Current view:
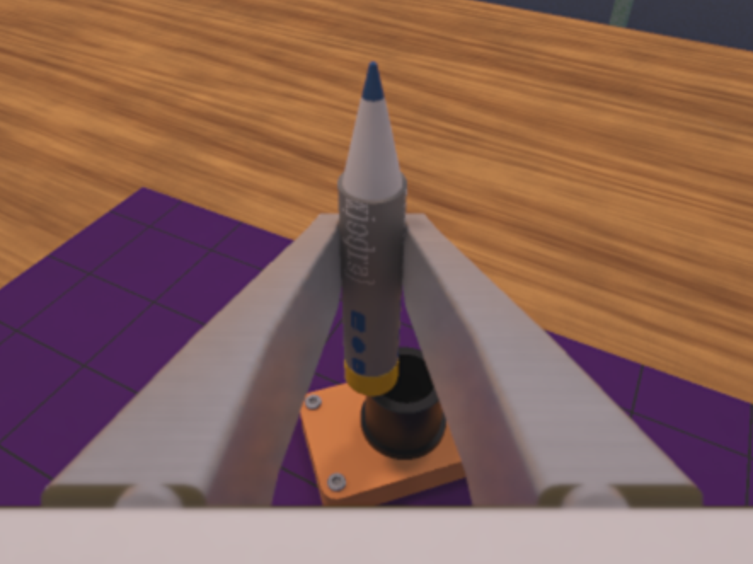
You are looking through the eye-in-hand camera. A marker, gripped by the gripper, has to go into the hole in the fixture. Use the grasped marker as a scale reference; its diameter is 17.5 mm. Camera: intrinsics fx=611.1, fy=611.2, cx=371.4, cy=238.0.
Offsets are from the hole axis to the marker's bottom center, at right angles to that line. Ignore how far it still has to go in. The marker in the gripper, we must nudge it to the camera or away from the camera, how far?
Away from the camera, 8.2 mm.
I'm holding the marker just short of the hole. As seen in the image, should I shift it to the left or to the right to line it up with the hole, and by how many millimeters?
To the right, 11.7 mm
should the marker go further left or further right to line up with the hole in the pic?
further right
